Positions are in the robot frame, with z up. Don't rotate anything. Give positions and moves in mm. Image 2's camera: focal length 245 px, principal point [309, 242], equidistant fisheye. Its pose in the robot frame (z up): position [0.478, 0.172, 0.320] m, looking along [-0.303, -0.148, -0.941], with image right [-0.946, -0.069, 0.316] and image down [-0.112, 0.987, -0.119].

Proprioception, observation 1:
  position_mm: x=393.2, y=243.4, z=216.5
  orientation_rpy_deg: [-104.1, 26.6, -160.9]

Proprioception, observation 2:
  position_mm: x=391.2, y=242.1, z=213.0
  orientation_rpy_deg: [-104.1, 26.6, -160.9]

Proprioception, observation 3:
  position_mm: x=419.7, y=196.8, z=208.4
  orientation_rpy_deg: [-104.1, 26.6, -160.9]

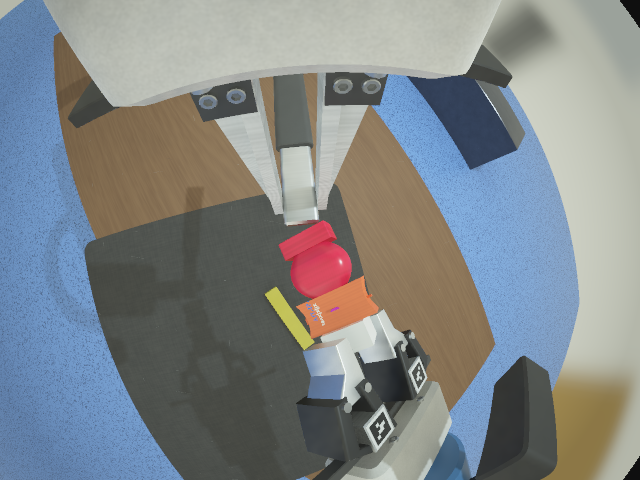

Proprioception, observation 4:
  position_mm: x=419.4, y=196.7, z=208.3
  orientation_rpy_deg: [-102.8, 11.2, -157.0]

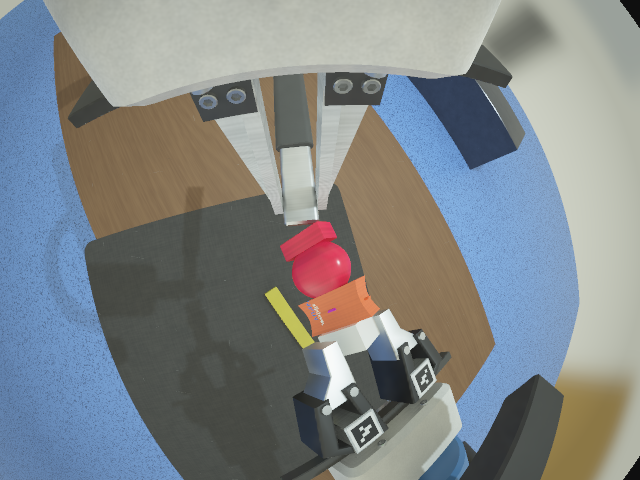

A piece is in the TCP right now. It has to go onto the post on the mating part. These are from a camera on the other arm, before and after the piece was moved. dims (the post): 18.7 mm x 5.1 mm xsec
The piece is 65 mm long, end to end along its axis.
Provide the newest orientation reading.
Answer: [-102.8, 11.2, -157.0]
